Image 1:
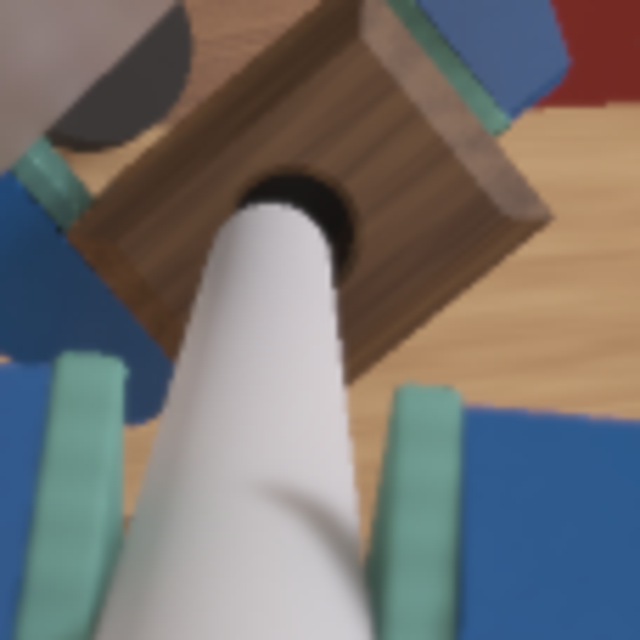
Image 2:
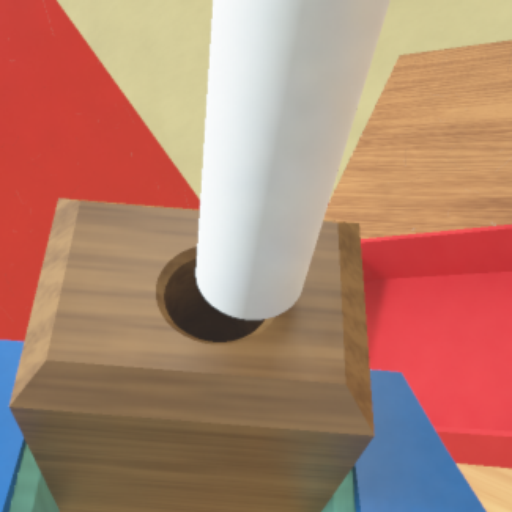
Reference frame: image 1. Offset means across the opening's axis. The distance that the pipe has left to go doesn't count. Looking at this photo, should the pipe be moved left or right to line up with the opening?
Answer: It should be moved right.
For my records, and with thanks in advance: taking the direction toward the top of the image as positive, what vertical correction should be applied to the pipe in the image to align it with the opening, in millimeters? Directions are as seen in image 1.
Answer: +1.6 mm
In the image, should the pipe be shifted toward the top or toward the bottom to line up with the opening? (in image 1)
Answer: Toward the top
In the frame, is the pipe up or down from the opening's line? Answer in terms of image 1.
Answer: It's down from the line in the frame.
